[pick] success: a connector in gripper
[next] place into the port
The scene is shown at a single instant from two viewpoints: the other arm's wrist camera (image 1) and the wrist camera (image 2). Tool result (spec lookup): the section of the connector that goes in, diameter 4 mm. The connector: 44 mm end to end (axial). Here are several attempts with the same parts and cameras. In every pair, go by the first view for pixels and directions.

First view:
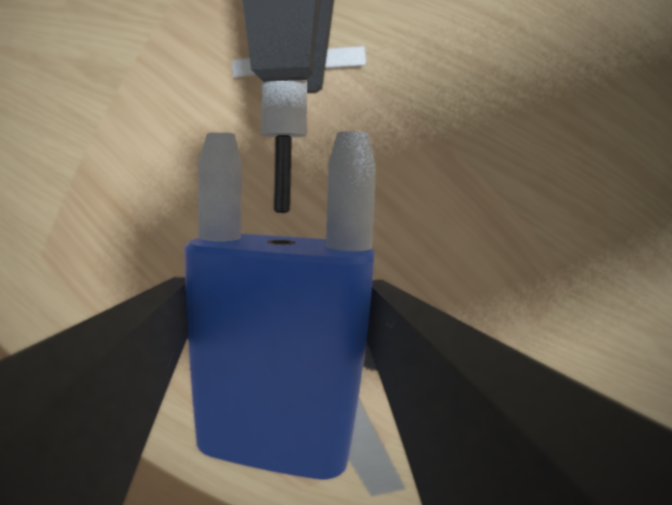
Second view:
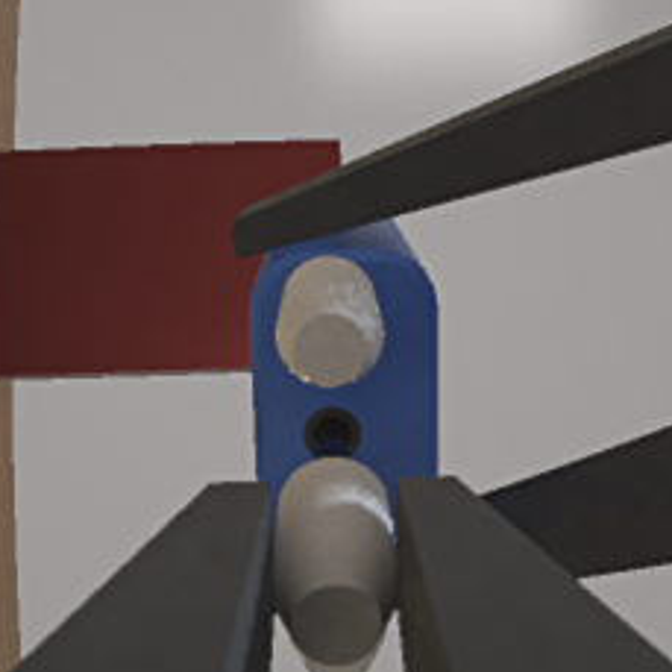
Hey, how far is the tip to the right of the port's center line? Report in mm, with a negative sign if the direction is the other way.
-0.1
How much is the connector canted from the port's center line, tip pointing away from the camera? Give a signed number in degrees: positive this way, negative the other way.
0
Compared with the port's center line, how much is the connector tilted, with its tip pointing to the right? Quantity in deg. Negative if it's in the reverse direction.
0
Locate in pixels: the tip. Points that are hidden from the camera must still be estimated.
(281, 212)

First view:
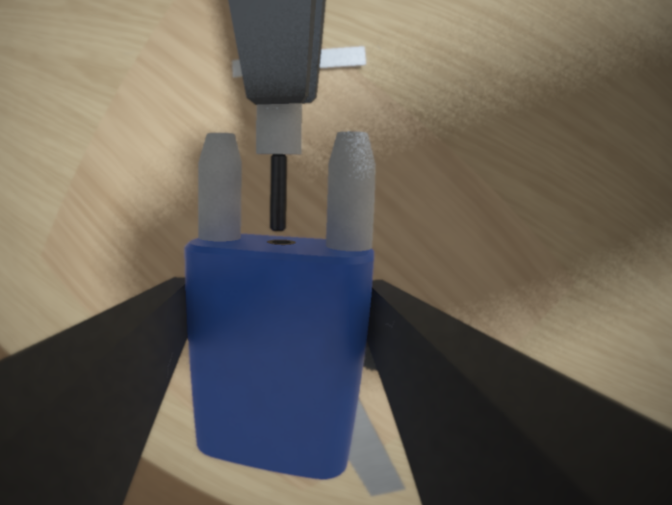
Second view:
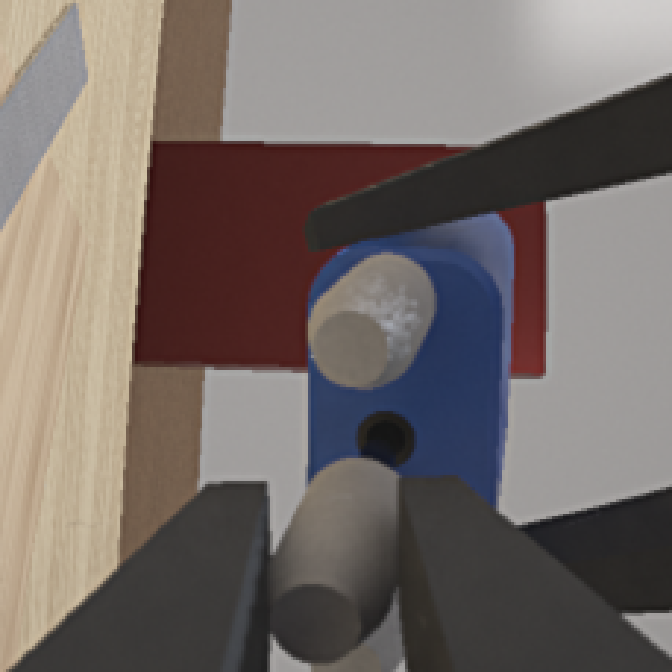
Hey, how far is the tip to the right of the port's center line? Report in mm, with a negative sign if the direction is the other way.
-0.9
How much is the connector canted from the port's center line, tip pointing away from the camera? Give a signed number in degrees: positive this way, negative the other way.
2
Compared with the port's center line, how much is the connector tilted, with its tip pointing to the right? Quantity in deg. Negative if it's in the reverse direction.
0
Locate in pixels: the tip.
(277, 230)

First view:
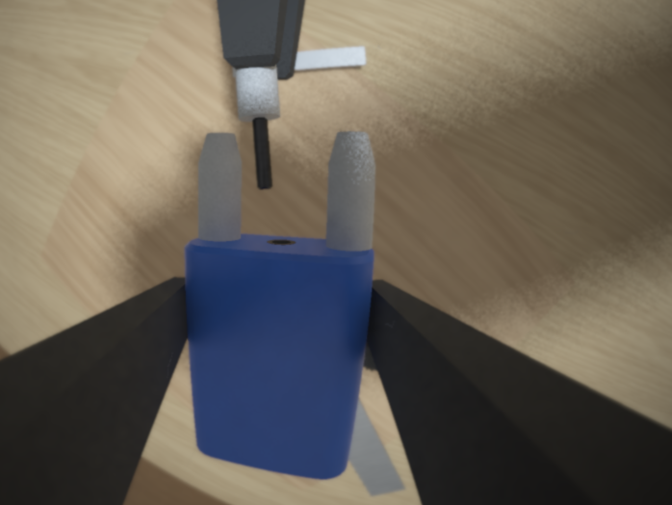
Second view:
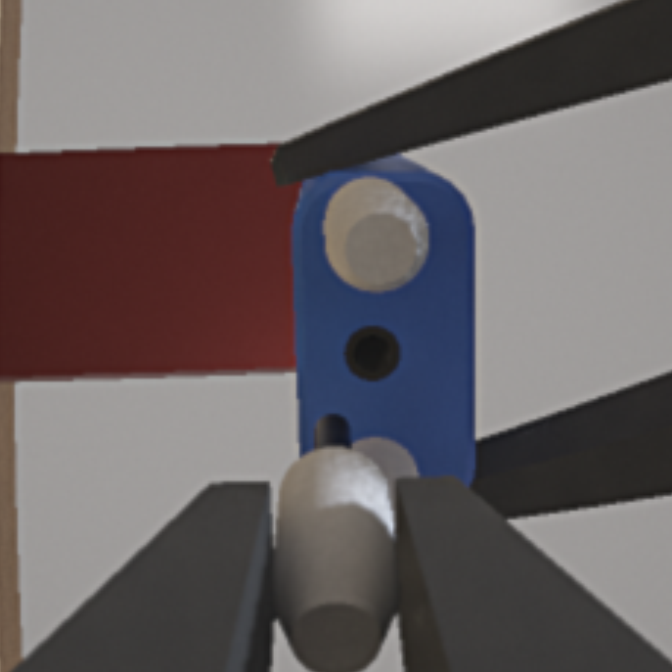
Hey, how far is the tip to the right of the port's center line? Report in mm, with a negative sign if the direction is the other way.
-4.2
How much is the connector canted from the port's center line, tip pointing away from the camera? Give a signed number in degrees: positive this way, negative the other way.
-2
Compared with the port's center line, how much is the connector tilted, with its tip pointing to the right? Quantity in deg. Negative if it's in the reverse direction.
5
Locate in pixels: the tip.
(265, 189)

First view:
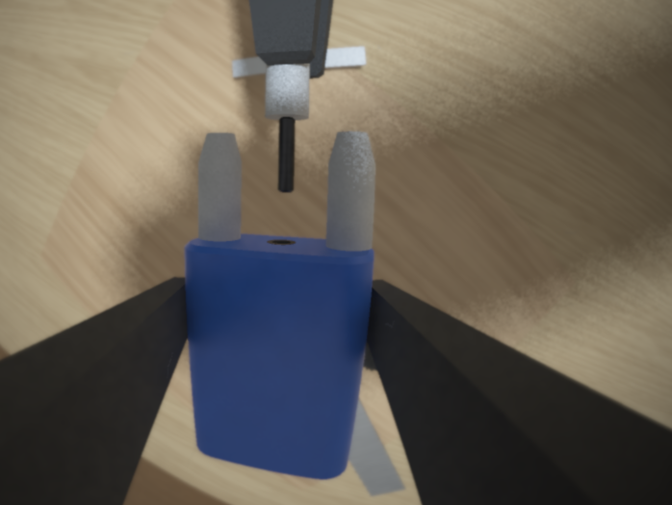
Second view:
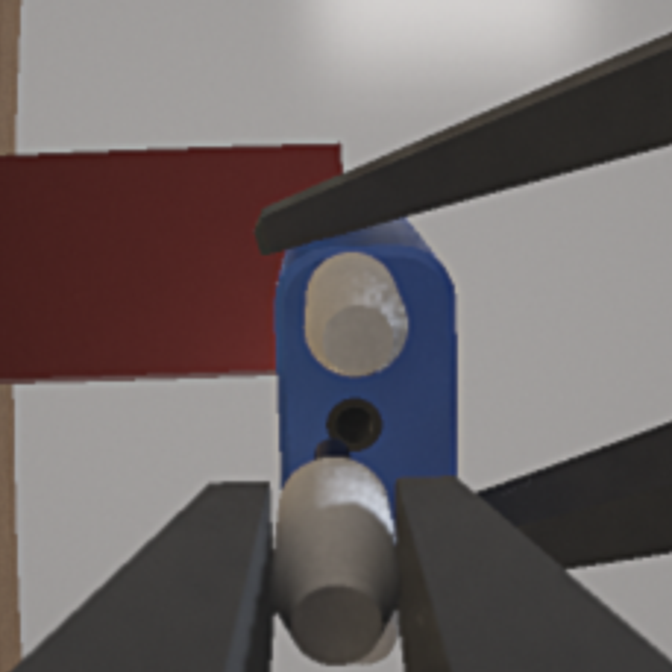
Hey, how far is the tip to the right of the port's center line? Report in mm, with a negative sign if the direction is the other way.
0.7
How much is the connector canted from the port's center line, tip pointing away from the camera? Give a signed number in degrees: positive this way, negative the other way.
0
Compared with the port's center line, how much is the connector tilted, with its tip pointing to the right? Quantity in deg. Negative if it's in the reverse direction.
0
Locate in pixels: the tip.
(285, 192)
